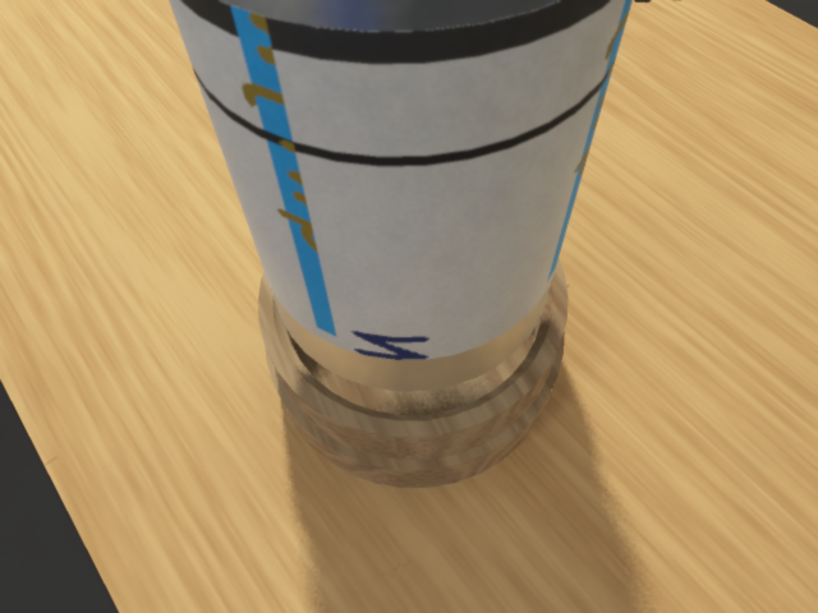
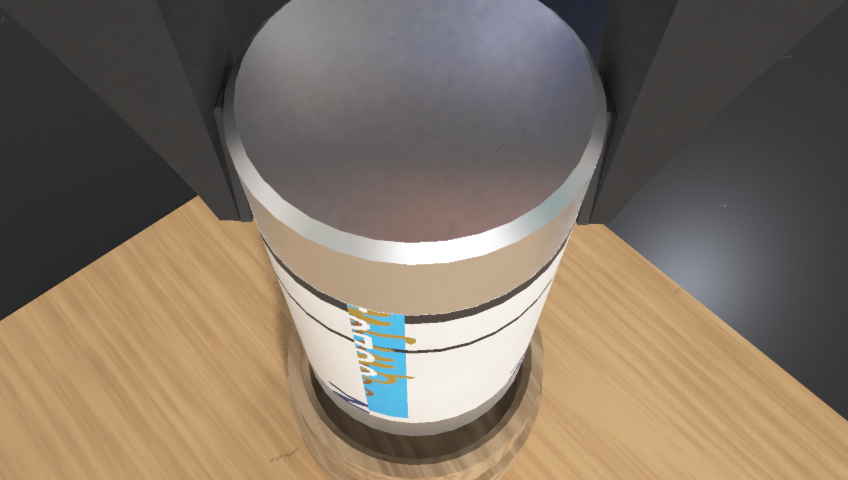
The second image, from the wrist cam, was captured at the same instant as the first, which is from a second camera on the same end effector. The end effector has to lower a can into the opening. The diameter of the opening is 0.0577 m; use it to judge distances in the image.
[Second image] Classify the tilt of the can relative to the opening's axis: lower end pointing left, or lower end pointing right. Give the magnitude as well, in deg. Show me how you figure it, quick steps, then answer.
Lower end at (416, 328)
50 mm back along its center line: (415, 231)
If it were straight, that would be at (417, 220)
The difference has a component of 1.5 px left
At about 5.07 px/mm, that's 1.5 / 5.07 = 0.3 mm
Its tail end leans asin(0.3 / 50) = 0° that way
So: 0°
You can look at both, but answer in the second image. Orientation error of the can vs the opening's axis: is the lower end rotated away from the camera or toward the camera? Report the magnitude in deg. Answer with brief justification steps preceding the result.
Lower end at (416, 328)
50 mm back along its center line: (415, 231)
If it were straight, that would be at (417, 220)
The difference has a component of 10.6 px toward the camera
At about 4.23 px/mm, that's 10.6 / 4.23 = 2.5 mm
Its tail end leans asin(2.5 / 50) = 3° that way, so its lower end points away from the camera
So: 3° away
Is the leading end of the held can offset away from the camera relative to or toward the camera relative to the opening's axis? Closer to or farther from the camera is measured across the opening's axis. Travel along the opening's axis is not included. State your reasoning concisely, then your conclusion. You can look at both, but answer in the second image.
The second image: lower end at (416, 328), opening at (416, 347)
The first image: lower end at (410, 273), opening at (412, 288)
Let g be the gap along the axis, d the offset away from the second image's camera, and s the offset to the right in the second image
s ≈ -0.1 mm
In the second image it looks 5.0 mm out along the axis: 0.4 g + 0.92 d = 5.0
In the first image it looks 3.2 mm out along the axis: 0.53 g - 0.84 d + 0.09 s = 3.2
Solving: g = 8.7 mm, d = 1.7 mm
So: away
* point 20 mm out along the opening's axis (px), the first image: (409, 233)
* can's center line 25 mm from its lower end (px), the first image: (408, 188)
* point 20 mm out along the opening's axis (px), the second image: (416, 314)
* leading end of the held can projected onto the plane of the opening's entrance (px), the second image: (415, 342)
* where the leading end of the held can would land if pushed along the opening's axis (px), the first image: (411, 294)
